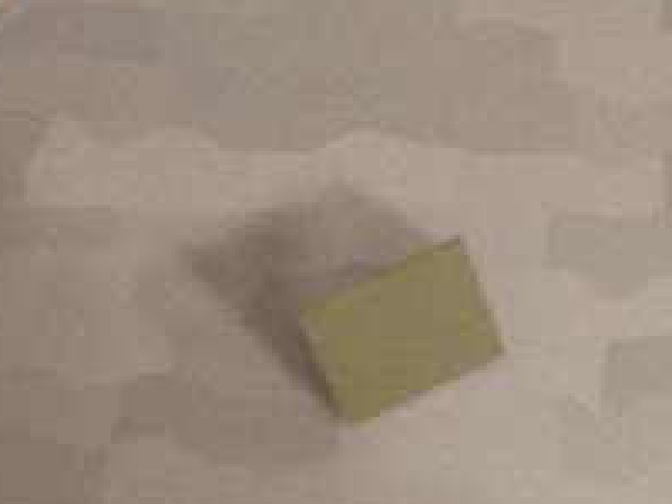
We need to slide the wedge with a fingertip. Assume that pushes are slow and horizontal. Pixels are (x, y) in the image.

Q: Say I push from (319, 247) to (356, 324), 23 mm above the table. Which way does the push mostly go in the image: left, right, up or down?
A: down

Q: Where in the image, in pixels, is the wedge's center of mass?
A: (397, 321)

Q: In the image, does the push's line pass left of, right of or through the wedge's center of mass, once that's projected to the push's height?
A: Left of it

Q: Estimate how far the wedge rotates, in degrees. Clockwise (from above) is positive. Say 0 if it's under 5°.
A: -37
